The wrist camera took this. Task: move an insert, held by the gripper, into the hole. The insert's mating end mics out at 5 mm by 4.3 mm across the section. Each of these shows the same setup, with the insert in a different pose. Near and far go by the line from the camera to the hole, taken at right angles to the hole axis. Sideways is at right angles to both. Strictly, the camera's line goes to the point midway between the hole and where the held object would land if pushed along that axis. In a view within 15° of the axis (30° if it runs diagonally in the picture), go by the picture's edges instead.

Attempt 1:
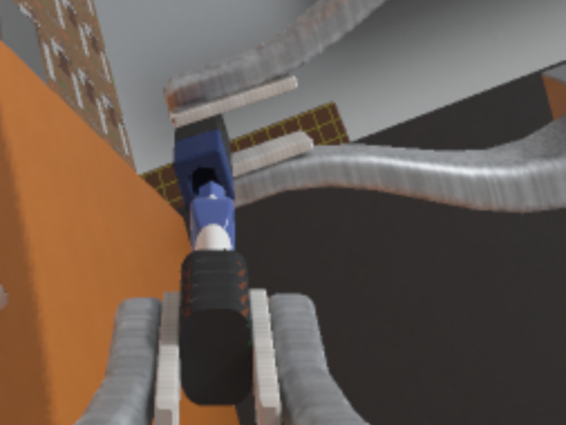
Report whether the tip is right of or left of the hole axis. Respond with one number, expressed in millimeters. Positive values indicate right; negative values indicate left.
1.3

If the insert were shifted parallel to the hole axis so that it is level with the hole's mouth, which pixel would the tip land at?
[211, 181]

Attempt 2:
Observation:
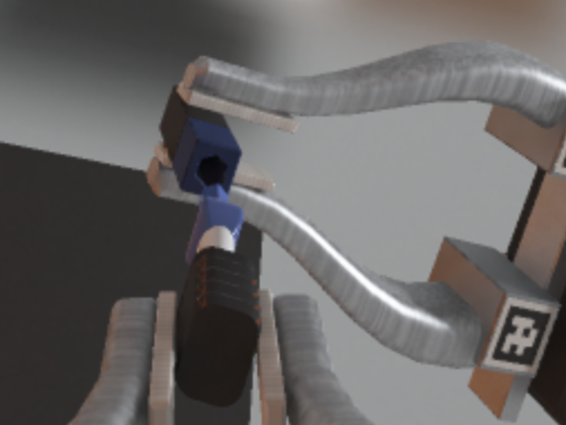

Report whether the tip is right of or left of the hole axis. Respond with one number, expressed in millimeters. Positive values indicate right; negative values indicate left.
-1.4

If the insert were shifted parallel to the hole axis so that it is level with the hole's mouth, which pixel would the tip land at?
[207, 182]
